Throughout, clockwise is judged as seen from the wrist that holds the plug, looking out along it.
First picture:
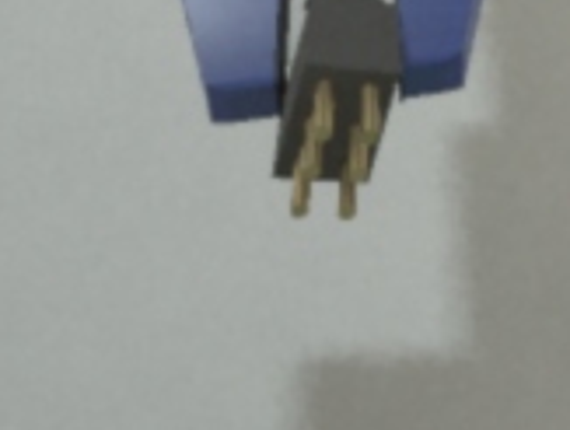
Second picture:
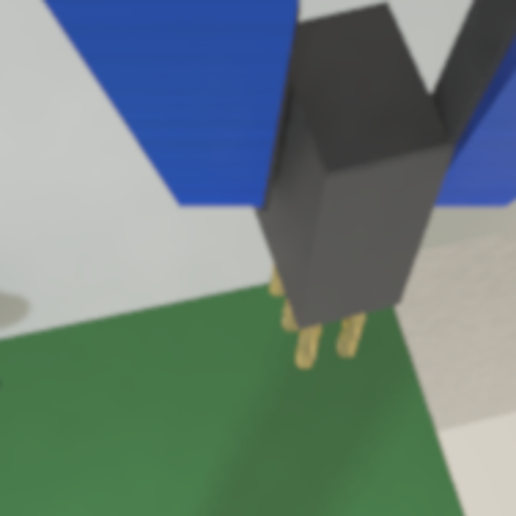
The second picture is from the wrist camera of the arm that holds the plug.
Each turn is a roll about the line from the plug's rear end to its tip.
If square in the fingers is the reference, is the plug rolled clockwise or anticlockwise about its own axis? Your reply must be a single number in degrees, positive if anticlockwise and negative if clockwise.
16

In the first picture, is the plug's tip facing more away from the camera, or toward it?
Toward

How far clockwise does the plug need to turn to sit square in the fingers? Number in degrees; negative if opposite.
16
